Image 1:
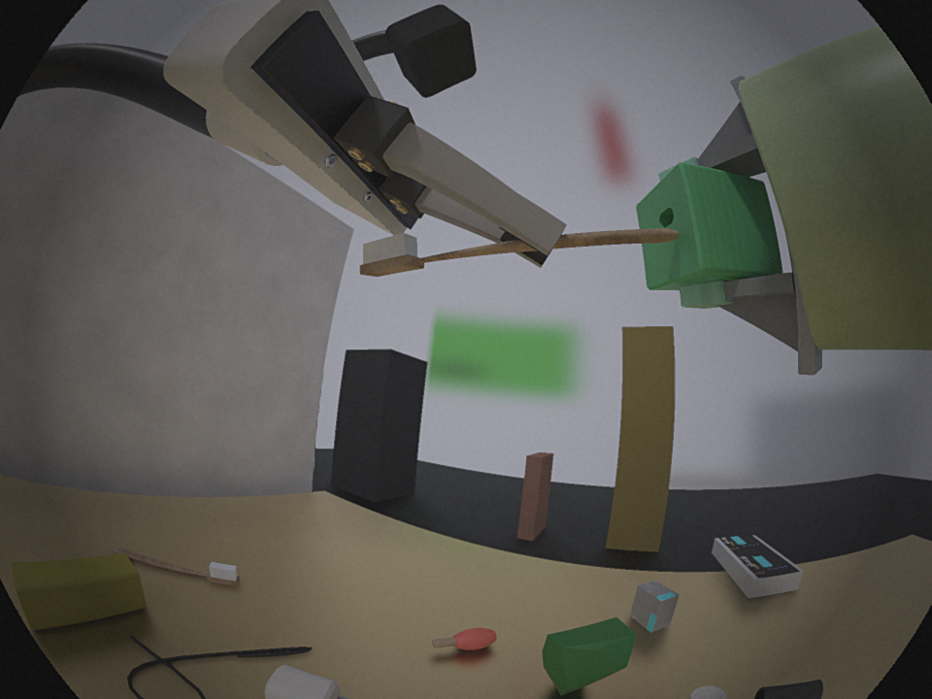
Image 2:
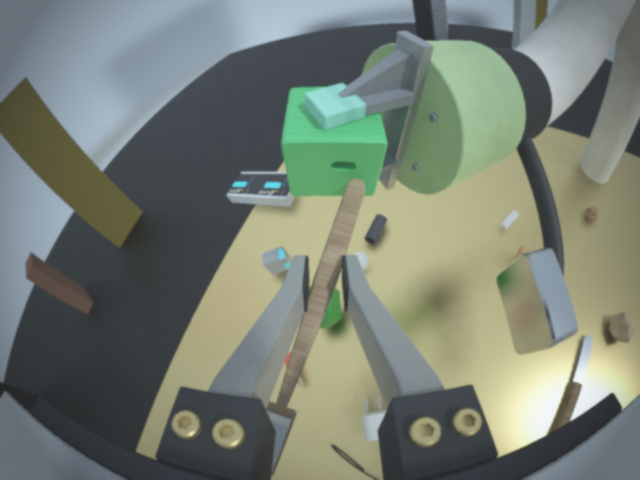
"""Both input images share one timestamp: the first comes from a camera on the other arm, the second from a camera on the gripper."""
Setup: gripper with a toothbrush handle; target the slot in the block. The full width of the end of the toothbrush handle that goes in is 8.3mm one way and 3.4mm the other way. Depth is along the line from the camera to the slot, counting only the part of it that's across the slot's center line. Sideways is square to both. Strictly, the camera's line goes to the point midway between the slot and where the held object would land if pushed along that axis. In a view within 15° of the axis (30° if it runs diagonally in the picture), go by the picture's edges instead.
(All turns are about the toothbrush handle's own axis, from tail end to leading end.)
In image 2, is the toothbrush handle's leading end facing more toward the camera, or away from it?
Away

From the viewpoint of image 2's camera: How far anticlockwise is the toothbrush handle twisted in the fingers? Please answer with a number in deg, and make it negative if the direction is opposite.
-2.5

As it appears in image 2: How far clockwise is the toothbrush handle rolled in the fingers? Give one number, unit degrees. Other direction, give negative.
+2.5
